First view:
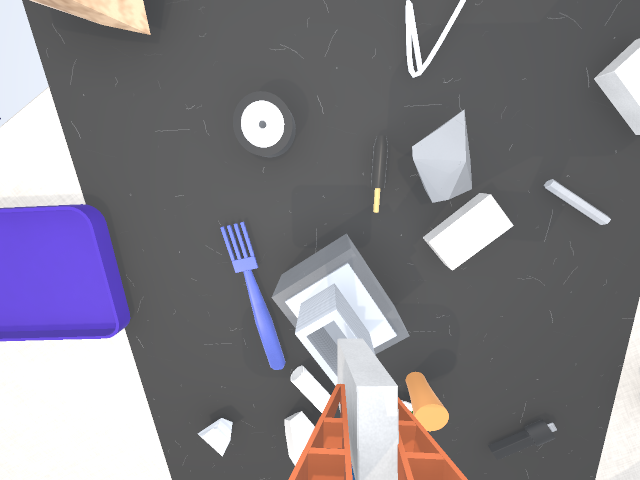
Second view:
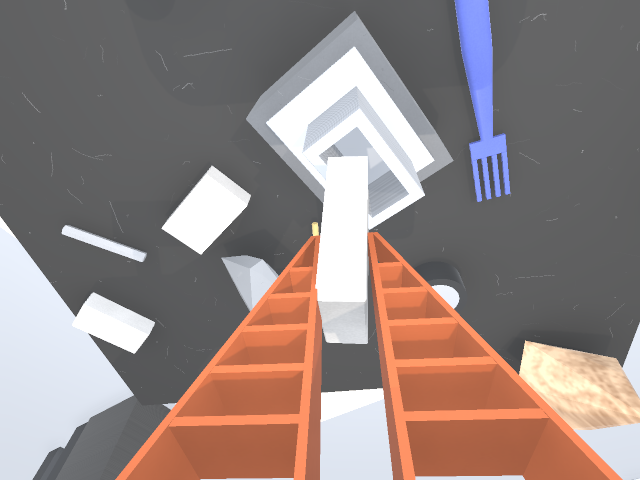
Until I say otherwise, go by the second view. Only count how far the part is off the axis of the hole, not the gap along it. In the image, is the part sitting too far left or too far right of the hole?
Left
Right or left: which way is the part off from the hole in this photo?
It's off to the left.
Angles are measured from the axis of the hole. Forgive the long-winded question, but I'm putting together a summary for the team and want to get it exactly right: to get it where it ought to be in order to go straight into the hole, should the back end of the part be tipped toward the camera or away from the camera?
Toward
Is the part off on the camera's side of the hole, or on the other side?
the camera's side
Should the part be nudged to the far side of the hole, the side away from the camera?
Yes
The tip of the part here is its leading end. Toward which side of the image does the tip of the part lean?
Right
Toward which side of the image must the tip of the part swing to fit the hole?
Left
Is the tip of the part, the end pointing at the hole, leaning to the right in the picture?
Yes
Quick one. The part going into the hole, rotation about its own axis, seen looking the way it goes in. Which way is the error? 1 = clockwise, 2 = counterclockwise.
1
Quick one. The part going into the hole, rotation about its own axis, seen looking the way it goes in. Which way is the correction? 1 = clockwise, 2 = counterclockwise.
2
